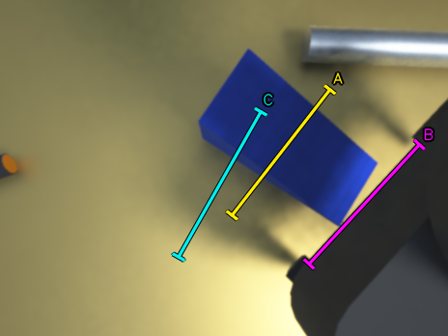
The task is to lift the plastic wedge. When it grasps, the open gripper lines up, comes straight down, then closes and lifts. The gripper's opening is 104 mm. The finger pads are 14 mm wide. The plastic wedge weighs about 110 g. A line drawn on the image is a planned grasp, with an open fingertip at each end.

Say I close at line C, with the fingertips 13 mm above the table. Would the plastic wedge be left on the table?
Yes.
